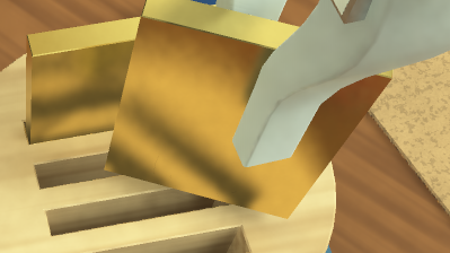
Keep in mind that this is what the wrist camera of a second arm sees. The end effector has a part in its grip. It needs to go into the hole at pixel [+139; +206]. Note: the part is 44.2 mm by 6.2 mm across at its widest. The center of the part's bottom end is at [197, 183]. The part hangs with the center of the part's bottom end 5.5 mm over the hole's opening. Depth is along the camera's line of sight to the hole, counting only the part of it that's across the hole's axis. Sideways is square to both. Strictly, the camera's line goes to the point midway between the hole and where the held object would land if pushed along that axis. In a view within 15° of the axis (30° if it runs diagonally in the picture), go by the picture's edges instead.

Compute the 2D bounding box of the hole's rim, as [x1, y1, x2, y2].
[45, 178, 232, 235]
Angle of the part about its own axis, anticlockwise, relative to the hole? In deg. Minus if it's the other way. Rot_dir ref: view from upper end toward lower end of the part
-28
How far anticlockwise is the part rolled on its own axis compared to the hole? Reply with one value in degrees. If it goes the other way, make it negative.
-28
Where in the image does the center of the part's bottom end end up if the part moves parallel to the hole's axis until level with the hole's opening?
[192, 195]
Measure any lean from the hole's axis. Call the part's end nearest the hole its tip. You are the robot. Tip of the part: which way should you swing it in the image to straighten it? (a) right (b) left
a
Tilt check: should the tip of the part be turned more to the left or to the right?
right
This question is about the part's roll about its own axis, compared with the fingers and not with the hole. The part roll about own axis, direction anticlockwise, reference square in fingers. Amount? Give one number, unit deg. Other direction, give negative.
-31
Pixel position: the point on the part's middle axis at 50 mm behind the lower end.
[263, 41]
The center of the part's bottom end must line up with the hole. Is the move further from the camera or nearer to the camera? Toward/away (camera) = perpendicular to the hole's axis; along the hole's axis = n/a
nearer
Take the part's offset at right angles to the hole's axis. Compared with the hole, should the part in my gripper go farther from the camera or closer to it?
It should go closer to the camera.
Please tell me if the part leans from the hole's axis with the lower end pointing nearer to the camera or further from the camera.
further
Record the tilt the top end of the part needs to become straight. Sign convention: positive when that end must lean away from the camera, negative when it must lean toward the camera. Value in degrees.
2°
